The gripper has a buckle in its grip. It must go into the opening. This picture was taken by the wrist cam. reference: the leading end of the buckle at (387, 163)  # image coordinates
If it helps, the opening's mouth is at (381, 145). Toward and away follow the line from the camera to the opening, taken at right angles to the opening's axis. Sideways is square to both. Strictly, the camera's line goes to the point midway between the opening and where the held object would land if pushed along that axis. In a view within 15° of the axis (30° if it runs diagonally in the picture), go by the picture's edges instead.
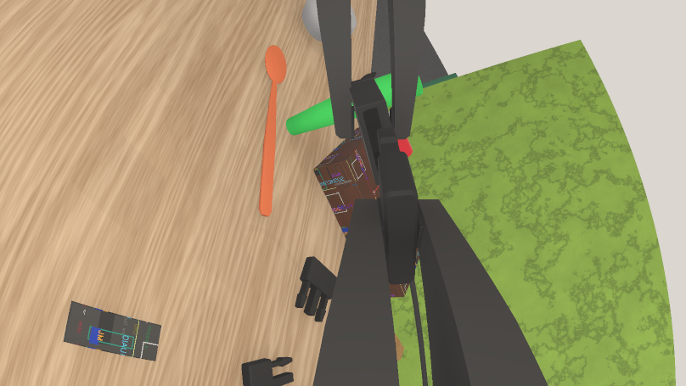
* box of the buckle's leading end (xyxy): [376, 127, 396, 196]
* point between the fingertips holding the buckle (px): (395, 207)
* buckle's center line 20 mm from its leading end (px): (393, 195)
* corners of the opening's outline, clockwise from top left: (361, 111), (381, 105), (397, 176), (379, 181)
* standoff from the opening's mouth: 0.013 m
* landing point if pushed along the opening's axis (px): (380, 146)
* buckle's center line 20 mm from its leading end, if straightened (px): (399, 196)

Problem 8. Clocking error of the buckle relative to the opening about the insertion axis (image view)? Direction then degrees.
CW 8 deg

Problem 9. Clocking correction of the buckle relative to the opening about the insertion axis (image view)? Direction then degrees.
CCW 8 deg

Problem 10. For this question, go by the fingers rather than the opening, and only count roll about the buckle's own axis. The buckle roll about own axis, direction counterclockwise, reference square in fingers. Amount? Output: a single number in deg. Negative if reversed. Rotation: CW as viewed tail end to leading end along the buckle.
6

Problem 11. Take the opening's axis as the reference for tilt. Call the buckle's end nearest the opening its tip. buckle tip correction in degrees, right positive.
-6

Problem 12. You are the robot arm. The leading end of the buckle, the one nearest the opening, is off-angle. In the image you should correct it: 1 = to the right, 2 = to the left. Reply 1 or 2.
2

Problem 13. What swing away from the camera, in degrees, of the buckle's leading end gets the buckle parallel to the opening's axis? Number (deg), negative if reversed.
-4

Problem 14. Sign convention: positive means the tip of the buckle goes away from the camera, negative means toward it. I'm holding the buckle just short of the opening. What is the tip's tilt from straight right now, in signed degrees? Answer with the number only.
4
